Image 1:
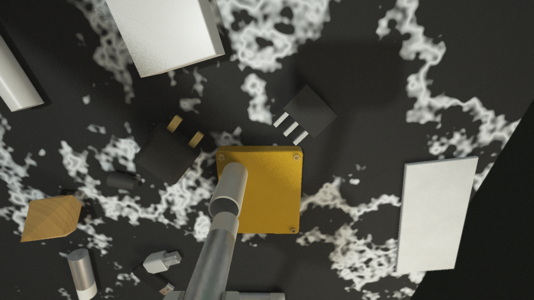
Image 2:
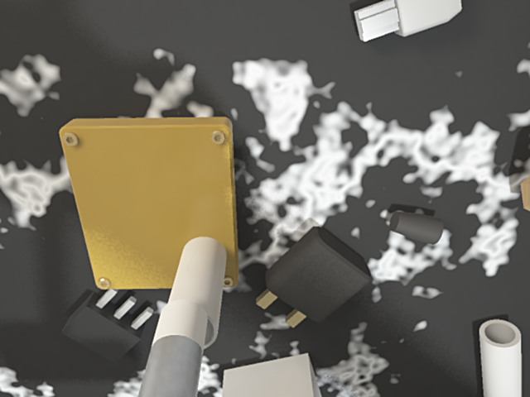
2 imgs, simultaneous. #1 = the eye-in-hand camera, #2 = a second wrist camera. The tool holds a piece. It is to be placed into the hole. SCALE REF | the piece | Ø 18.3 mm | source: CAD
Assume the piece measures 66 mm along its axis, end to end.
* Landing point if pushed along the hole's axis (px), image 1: [226, 220]
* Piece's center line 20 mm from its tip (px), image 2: [175, 357]
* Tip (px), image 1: [226, 221]
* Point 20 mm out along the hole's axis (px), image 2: [181, 371]
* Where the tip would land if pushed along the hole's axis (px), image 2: [185, 313]

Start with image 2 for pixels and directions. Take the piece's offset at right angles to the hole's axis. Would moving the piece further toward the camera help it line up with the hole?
No
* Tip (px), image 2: [184, 316]
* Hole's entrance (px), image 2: [189, 331]
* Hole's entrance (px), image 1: [224, 209]
